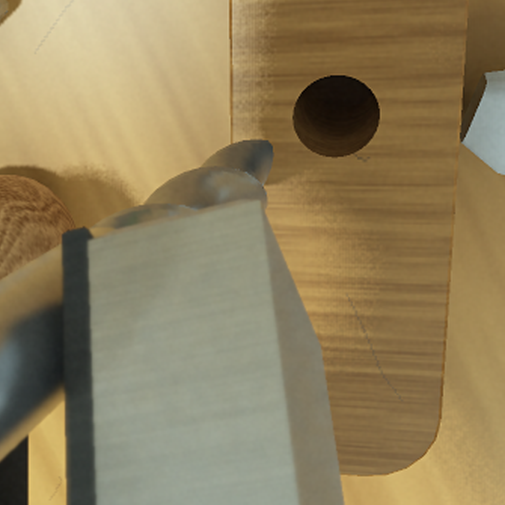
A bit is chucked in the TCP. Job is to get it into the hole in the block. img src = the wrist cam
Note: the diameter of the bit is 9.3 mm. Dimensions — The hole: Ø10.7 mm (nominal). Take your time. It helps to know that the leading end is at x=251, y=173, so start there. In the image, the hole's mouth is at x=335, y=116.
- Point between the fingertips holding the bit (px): x=43, y=314
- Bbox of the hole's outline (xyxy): [293, 75, 379, 156]
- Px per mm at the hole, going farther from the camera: 7.8
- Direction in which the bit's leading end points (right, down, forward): [0.40, -0.25, 0.88]
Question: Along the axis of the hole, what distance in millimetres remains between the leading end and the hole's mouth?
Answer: Unclear from nearly end-on: about 4 to 21 mm. A side view would settle it.
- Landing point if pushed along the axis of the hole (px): x=256, y=158
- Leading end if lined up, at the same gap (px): x=333, y=130
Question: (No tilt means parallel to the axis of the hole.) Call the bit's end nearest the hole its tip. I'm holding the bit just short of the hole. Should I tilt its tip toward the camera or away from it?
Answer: Toward the camera.
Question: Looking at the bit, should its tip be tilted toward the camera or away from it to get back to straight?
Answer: toward
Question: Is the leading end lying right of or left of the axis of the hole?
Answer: Left
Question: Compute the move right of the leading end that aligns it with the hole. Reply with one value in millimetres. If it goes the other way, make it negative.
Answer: 8.2
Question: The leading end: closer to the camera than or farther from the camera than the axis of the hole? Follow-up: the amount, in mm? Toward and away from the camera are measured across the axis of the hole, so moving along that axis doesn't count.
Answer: Farther, 7.8 mm
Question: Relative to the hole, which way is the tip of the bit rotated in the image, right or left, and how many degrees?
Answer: Right, 7 degrees
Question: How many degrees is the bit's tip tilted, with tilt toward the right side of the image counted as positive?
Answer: 7°
